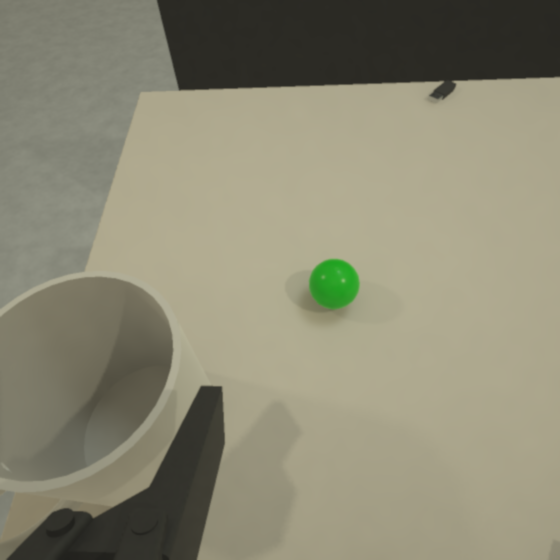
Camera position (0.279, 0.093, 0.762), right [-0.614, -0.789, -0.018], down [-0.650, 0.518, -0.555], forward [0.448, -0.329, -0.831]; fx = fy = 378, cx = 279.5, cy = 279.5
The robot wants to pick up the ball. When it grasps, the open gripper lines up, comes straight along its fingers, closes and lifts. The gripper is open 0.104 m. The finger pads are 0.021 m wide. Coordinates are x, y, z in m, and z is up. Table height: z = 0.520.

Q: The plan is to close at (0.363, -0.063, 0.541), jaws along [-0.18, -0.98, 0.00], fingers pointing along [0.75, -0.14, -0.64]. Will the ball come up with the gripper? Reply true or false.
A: false
